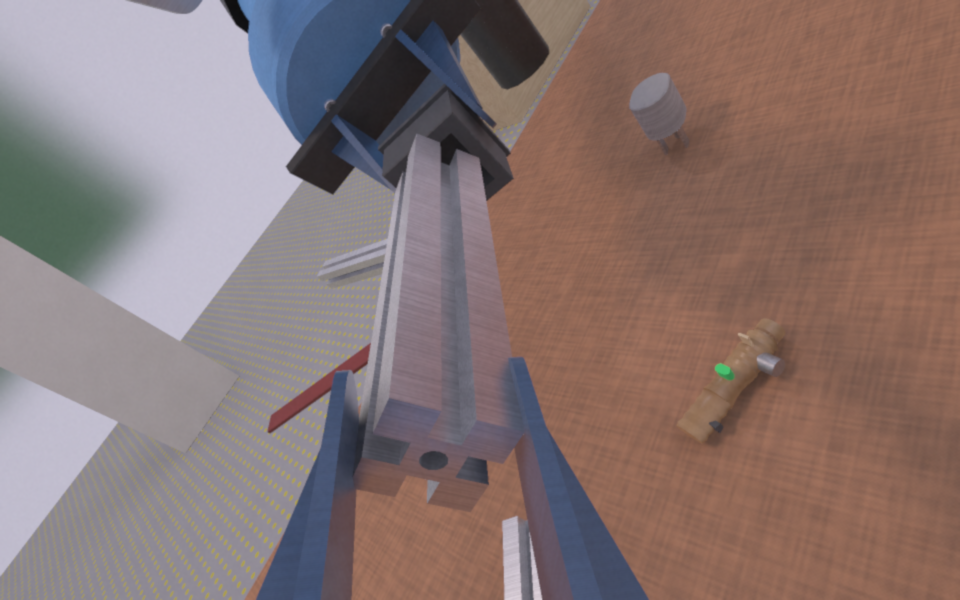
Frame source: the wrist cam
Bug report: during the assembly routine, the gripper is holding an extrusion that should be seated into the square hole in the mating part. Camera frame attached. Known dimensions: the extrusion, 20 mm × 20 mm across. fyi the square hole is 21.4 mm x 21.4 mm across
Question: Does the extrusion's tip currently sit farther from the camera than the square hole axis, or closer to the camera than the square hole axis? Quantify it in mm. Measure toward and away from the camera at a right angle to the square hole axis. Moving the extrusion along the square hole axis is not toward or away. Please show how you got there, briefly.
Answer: Tip at (436, 175), square hole at (449, 177)
Gap along the axis ≈ 8.3 mm
Pushed straight in, it lands at (435, 164)
Its miss has a component of 15.1 px closer to the camera
Scale that way ≈ 2.89 px/mm
Offset = 15.1 / 2.89 = 5.2 mm
=> closer, 5.2 mm
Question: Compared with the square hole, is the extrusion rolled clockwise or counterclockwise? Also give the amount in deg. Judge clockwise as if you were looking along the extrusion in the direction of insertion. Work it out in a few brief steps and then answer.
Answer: Across its tip, its midline runs from (405, 163) to (466, 186)
Matched to the square hole, that would run from (413, 152) to (458, 197)
So it's rolled about 26° counterclockwise
=> counterclockwise, 26°
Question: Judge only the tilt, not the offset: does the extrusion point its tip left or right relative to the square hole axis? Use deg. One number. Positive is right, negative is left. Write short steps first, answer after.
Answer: Tip at (436, 175)
50 mm back along its center line: (435, 258)
If it were straight, that would be at (445, 268)
The difference has a component of 8.6 px left
At about 4.27 px/mm, that's 8.6 / 4.27 = 2.0 mm
Its rear end leans asin(2.0 / 50) = 2° that way, so its tip points right
=> 2
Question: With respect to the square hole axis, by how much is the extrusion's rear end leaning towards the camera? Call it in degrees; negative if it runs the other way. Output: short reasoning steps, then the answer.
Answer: If it were straight, the extrusion would be seen about 25° from end-on
It's seen about 22° from end-on
Its rear end leans 25 - 22 = 3° closer to the camera, so its tip points farther from the camera
=> 3
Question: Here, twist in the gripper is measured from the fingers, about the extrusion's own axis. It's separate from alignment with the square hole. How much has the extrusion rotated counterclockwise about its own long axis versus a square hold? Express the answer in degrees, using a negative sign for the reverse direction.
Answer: -23
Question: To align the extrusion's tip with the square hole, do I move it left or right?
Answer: right
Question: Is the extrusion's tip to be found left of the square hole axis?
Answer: yes
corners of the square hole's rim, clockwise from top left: (402, 176), (451, 132), (494, 178), (447, 218)
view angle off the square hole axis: 26°
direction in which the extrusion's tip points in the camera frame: [-0.06, -0.57, 0.82]
